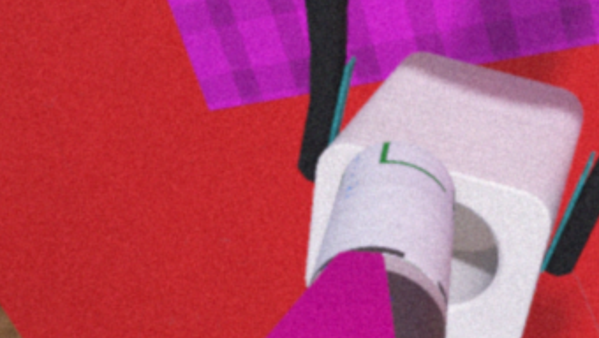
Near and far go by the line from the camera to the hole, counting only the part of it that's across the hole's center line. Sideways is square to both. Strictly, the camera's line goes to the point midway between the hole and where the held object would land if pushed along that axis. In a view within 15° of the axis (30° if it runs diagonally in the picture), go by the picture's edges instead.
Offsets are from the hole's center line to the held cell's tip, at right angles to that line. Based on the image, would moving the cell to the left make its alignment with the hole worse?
Yes
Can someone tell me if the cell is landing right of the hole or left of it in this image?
It's landing left of it.
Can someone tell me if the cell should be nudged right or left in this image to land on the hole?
It should be nudged right.
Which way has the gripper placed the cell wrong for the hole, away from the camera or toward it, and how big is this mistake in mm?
Toward the camera, 10 mm.
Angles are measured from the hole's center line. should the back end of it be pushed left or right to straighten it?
left
